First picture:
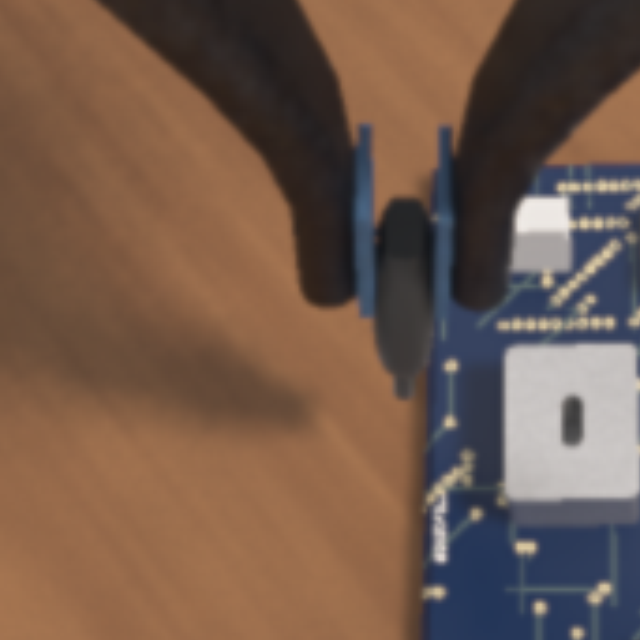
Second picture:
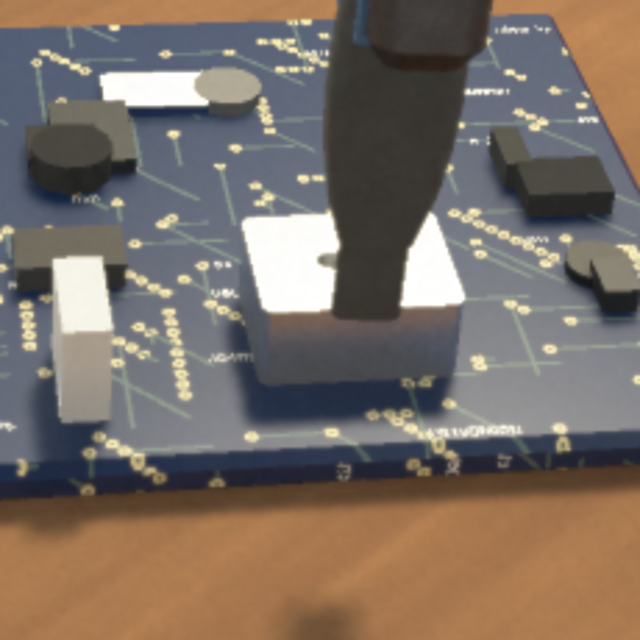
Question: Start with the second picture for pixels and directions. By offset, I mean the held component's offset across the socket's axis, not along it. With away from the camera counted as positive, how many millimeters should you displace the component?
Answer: 16 mm
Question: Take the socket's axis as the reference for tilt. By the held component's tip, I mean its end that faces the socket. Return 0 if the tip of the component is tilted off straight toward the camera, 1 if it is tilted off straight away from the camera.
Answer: 0
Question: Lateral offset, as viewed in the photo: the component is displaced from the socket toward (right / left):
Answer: Right
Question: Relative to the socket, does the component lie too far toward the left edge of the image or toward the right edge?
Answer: It lies too far toward the right edge.
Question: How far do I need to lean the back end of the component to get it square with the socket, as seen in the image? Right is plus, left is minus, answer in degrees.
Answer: -2°
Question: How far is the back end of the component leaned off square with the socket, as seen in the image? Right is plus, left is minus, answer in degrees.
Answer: 2°
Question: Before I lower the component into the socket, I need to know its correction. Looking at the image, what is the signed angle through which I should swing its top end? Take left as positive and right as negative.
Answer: 2°
